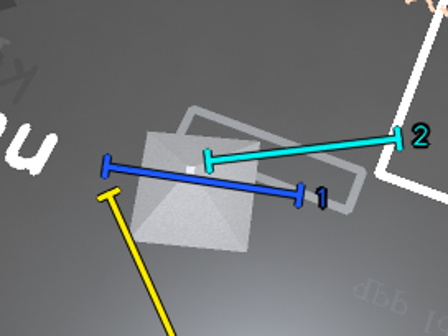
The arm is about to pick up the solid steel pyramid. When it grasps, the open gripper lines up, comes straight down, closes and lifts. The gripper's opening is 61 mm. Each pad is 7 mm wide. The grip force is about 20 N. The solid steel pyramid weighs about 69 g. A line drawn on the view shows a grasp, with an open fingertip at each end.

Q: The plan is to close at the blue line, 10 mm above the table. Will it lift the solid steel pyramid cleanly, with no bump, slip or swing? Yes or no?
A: No
